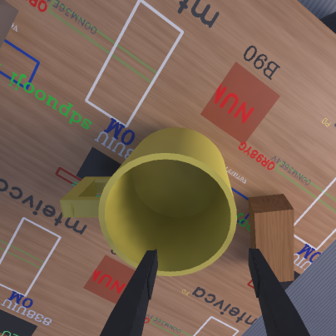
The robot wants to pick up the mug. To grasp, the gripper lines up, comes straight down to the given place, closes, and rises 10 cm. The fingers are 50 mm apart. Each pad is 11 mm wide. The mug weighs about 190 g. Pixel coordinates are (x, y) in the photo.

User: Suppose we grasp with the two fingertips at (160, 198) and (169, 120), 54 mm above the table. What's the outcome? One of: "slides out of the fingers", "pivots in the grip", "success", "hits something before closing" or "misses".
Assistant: success
